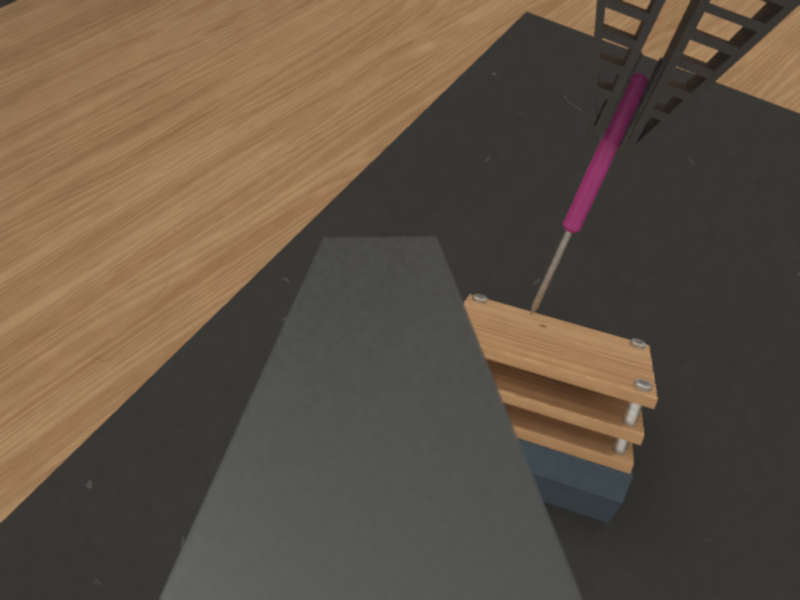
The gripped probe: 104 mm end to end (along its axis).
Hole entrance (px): (542, 325)
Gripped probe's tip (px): (530, 315)
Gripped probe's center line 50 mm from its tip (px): (580, 207)
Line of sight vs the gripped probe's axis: 70 degrees
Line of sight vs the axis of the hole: 71 degrees
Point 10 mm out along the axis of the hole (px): (549, 304)
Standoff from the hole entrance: 1.7 mm
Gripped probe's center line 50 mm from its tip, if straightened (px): (563, 202)
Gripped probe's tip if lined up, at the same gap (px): (543, 322)
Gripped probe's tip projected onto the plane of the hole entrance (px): (529, 318)
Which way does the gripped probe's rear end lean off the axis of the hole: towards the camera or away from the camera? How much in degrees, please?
Towards, 1 degree
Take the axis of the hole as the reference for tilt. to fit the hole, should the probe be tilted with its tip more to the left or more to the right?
right
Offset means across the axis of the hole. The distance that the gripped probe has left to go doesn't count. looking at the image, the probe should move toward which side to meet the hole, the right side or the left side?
the right side
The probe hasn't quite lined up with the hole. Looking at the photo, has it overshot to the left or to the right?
It has overshot to the left.
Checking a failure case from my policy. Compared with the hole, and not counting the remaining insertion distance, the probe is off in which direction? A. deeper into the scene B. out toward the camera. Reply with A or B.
A
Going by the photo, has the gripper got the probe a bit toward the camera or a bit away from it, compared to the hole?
A bit away from the camera, 4.5 mm.
